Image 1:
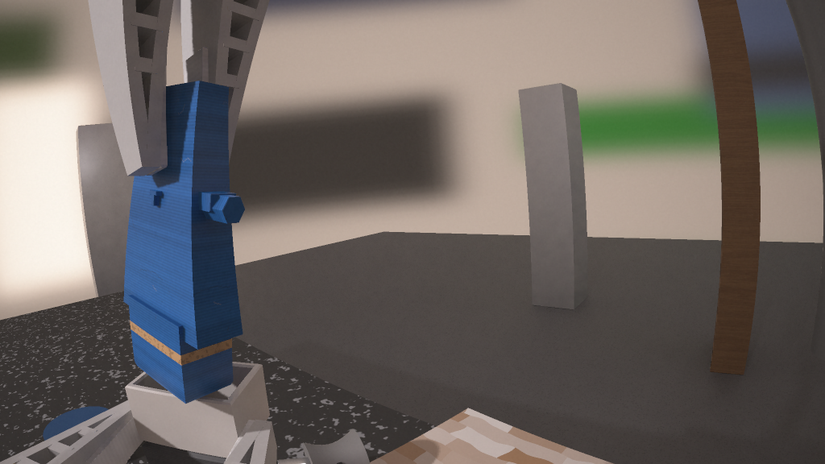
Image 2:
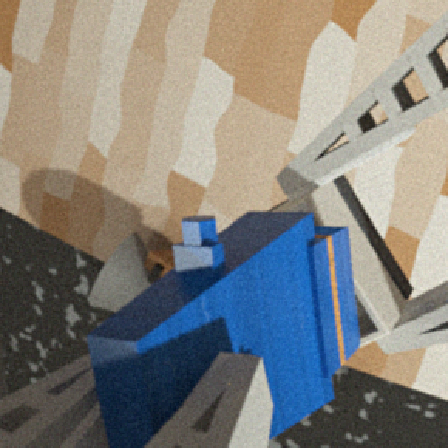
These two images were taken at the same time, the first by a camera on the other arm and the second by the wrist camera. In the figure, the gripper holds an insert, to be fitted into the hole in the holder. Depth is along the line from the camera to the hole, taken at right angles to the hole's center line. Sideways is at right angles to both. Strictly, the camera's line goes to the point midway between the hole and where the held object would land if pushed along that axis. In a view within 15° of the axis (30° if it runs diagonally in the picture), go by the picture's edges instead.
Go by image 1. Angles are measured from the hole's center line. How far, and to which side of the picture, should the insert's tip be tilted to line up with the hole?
5° to the right
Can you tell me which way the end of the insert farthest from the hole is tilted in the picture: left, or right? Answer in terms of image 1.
Right
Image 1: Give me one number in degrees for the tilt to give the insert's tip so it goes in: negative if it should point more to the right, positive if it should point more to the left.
-5°
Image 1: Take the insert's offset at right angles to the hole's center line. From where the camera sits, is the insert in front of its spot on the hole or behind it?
in front
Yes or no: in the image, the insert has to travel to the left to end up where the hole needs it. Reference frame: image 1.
No
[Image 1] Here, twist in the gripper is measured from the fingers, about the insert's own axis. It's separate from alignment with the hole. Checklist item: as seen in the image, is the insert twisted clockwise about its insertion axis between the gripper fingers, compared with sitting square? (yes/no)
No
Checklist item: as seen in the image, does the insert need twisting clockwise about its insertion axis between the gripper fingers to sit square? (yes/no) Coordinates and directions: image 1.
Yes
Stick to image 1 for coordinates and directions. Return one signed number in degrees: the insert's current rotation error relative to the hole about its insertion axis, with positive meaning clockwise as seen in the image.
26
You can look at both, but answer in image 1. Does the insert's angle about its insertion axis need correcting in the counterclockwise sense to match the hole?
Yes.
